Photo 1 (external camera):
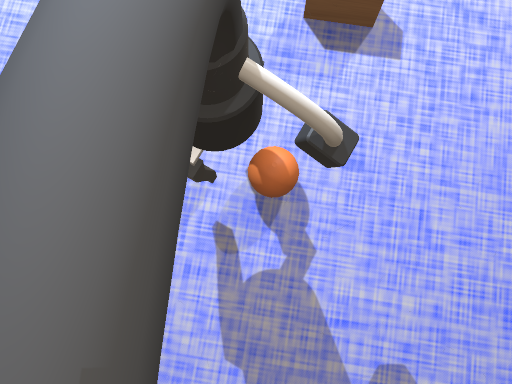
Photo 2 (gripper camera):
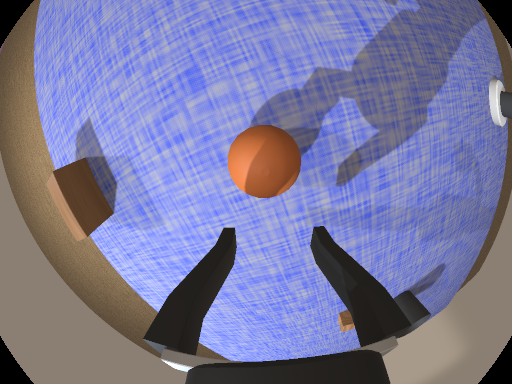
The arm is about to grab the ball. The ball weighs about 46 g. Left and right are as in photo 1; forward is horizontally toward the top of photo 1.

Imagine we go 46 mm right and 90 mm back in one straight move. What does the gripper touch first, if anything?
The ball
